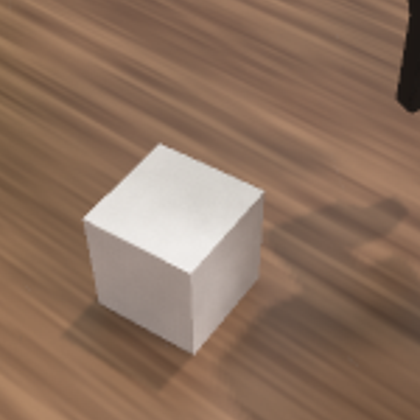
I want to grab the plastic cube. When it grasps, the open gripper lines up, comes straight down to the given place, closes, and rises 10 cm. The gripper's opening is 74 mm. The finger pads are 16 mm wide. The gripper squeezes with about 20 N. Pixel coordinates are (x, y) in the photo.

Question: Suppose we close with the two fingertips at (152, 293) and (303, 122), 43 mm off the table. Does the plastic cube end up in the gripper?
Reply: No
